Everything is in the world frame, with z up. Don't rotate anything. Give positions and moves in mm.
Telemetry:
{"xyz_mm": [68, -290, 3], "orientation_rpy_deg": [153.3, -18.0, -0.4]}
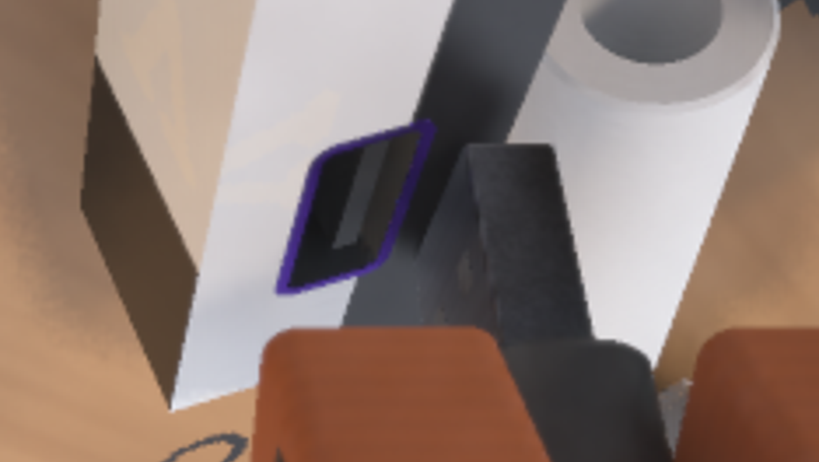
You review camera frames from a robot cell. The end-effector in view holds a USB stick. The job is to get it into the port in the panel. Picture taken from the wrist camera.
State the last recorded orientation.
[153.3, -18.0, -0.4]
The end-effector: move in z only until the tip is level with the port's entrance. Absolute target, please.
[68, -290, 2]
